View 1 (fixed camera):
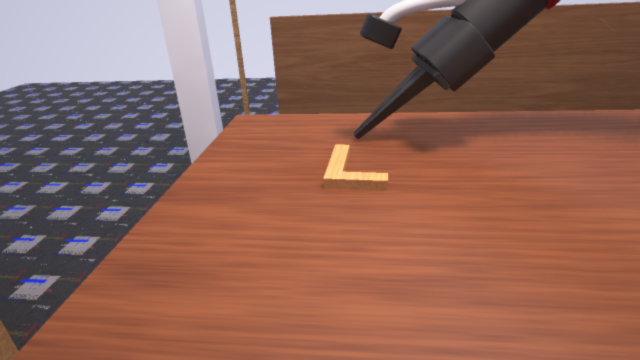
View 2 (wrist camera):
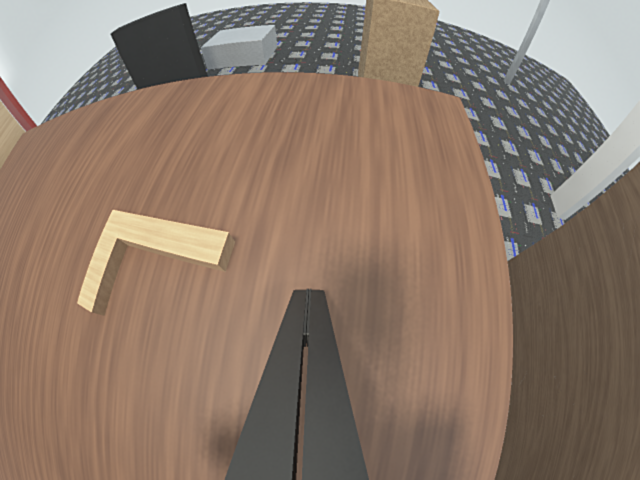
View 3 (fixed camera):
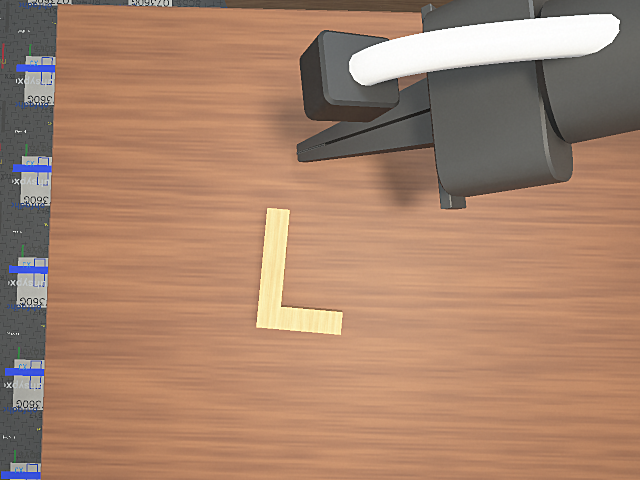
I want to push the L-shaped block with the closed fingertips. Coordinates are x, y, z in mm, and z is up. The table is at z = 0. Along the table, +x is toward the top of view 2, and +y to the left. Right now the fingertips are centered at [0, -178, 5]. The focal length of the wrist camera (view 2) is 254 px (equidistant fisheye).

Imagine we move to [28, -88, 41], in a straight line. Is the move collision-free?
Yes
